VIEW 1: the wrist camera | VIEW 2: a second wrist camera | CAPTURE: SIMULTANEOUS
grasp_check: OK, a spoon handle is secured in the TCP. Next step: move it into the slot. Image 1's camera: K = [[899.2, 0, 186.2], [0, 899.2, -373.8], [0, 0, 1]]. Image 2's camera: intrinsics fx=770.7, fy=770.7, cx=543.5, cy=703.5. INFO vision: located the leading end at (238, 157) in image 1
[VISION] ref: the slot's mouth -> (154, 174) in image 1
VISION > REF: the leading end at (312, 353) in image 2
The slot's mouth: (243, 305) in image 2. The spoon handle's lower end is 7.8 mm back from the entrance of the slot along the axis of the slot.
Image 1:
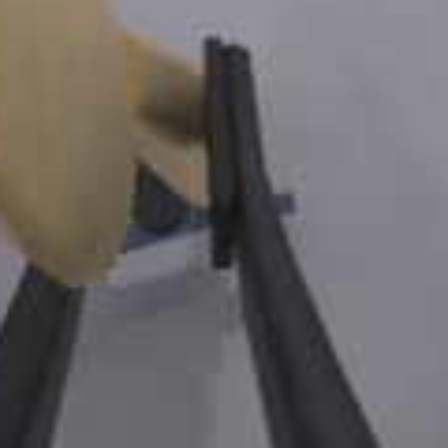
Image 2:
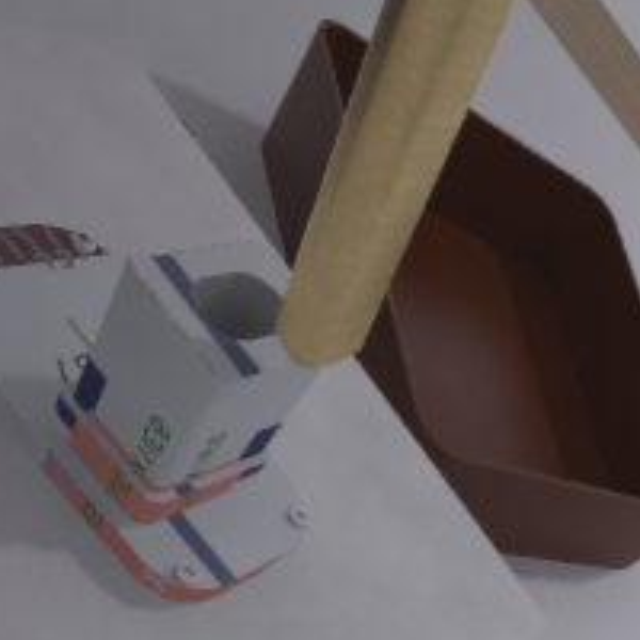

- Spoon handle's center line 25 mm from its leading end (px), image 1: (223, 147)
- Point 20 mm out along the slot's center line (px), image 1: (156, 161)
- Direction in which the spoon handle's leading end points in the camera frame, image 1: [0.14, 0.55, 0.82]
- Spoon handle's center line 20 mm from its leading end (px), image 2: (353, 249)
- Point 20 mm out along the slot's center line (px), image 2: (292, 219)
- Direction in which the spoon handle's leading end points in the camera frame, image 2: [-0.53, 0.47, 0.71]
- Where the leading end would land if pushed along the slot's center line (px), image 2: (292, 382)
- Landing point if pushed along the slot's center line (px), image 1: (234, 162)

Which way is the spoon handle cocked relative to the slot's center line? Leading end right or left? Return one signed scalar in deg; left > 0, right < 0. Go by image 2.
-10

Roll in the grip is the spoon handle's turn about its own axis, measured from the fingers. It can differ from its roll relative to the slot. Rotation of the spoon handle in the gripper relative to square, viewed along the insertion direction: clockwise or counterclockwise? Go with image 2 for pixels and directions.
Counterclockwise

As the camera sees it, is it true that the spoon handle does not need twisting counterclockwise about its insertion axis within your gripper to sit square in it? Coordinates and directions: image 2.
Yes

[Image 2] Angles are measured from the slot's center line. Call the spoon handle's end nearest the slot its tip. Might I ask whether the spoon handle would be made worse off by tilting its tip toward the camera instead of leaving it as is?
Yes

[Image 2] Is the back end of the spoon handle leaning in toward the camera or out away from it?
away

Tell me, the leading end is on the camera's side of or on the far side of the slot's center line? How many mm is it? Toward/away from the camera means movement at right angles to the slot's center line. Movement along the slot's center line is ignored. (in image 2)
8.2 mm to the camera's side

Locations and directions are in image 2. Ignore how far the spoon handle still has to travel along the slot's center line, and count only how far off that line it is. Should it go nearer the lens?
No

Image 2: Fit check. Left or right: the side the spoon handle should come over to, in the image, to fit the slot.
Left

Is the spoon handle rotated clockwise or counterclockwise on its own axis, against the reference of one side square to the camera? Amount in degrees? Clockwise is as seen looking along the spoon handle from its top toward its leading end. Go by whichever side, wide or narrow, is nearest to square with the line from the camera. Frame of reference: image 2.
31° clockwise

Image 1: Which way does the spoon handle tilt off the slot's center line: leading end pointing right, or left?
Right

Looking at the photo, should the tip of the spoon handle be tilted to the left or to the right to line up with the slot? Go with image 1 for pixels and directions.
To the left.

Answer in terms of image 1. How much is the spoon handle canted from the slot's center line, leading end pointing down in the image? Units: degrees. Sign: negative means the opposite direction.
-3

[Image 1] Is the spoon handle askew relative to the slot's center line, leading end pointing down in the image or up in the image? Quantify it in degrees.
3° up

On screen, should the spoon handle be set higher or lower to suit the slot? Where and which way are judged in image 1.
lower
